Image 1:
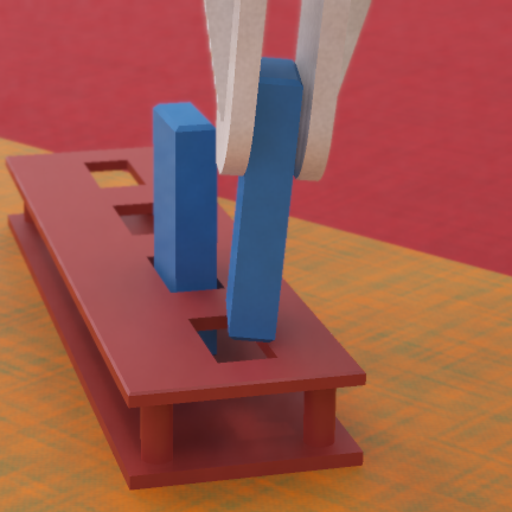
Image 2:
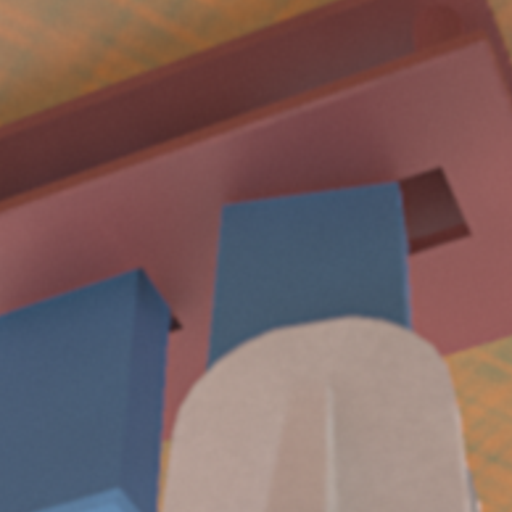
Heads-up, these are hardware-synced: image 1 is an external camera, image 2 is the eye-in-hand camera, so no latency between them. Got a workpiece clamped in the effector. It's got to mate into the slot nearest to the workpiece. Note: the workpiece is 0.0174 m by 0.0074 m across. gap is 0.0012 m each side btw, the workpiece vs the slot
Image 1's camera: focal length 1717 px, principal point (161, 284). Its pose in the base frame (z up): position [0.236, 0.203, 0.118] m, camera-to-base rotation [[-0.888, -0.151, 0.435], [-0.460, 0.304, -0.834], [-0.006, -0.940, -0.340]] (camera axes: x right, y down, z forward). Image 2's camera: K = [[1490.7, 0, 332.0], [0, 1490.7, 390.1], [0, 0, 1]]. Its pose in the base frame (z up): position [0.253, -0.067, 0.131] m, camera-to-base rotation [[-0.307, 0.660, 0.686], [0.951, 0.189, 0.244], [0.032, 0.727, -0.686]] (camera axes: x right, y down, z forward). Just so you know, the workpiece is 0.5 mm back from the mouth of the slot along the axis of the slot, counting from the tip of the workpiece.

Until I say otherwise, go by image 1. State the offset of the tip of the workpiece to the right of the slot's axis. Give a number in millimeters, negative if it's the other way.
2.8
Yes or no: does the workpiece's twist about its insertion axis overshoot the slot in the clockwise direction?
Yes
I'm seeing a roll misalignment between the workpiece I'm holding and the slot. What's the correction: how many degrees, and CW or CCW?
13.3° CCW
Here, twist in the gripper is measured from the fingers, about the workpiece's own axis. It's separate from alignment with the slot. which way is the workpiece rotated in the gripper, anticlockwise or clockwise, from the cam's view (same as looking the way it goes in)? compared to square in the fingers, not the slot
clockwise
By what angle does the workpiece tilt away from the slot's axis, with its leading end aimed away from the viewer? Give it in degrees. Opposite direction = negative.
-1.2
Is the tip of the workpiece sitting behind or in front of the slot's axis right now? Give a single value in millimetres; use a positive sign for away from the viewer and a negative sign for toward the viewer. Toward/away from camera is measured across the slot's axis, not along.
4.7
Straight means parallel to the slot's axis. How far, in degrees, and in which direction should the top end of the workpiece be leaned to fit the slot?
5.1° to the left
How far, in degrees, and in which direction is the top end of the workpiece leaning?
5.1° to the right
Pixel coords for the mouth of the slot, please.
(231, 337)
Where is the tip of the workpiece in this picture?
(249, 324)
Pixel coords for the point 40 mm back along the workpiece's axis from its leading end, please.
(274, 84)
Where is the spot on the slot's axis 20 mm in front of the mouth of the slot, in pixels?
(232, 219)
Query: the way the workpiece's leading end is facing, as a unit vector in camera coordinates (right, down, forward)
[-0.08, 0.94, 0.32]
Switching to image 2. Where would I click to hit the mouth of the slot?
(364, 231)
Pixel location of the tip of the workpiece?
(315, 219)
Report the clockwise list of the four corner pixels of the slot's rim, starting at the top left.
(255, 228), (441, 165), (472, 235), (293, 293)
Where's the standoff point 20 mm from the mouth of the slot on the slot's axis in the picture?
(374, 374)
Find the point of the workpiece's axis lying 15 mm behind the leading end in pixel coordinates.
(314, 313)
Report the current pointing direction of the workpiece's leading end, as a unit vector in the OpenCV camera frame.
[0.00, -0.67, 0.75]
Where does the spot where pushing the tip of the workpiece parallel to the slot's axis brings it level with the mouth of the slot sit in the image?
(315, 215)
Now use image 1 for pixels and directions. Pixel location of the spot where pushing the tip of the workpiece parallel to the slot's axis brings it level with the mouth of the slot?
(249, 327)
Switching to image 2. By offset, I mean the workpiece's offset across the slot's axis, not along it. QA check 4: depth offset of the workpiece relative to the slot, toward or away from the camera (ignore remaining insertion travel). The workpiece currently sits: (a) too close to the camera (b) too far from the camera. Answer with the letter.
a
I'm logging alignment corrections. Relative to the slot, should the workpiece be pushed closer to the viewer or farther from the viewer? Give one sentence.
It should be pushed farther from the viewer.
